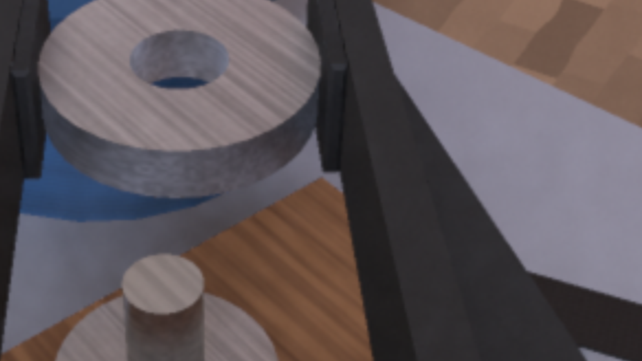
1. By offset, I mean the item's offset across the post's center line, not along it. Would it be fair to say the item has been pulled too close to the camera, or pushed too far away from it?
pulled
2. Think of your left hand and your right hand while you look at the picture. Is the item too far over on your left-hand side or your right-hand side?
It's too far over on the right-hand side.
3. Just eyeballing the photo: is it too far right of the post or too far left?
It's too far right.
